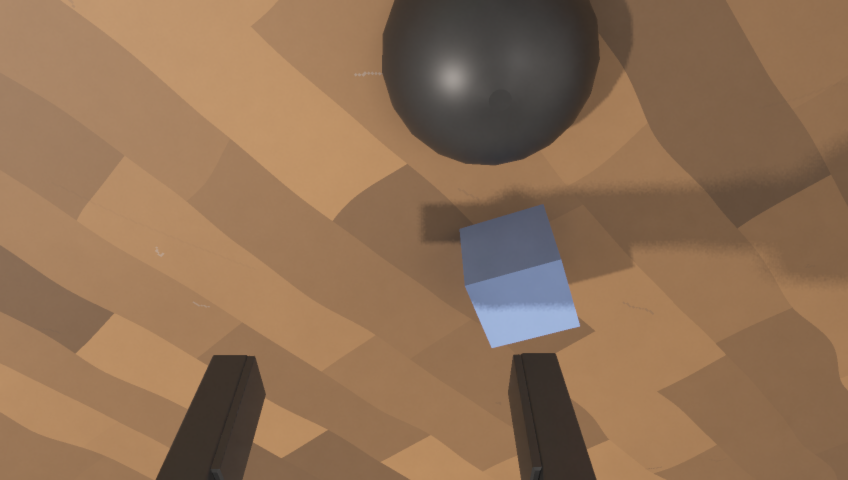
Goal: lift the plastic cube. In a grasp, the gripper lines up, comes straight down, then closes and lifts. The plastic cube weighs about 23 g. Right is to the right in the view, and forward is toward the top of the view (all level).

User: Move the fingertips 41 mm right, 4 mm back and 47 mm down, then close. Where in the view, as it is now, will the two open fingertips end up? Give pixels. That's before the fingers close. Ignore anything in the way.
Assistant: [421, 267] and [615, 266]

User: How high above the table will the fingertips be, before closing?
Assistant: 17 mm

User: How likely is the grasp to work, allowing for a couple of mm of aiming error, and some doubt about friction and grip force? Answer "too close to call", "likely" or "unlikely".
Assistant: likely

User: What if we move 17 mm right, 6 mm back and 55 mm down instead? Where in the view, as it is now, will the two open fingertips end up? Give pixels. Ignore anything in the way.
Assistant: [352, 256] and [537, 255]

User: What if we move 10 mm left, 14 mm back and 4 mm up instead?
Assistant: [229, 421] and [468, 419]

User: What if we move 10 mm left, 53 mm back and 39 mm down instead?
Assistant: [284, 384] and [455, 383]

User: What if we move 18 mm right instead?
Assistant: [333, 374] and [582, 373]
